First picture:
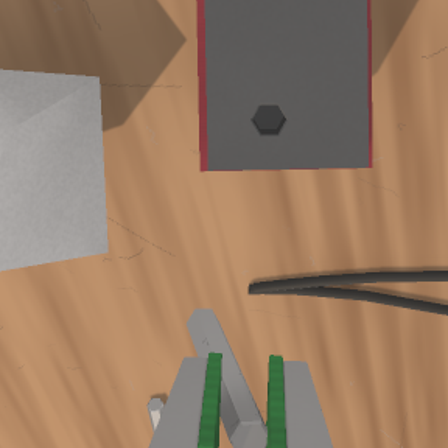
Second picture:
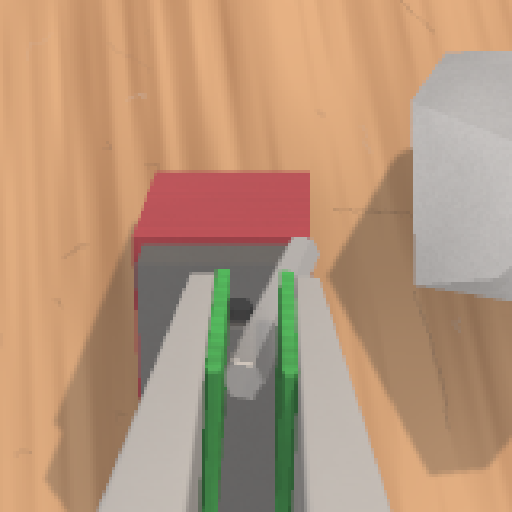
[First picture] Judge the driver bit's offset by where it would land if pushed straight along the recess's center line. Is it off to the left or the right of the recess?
left
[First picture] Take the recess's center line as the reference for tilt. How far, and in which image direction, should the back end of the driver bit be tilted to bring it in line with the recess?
10° to the left
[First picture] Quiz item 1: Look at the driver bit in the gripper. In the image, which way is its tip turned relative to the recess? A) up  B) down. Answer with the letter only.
A
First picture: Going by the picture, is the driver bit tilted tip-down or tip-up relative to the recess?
tip-up
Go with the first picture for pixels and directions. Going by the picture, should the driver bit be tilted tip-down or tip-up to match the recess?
tip-down
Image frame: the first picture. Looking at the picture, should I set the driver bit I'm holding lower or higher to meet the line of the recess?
higher
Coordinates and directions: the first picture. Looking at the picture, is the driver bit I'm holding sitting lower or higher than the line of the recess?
lower
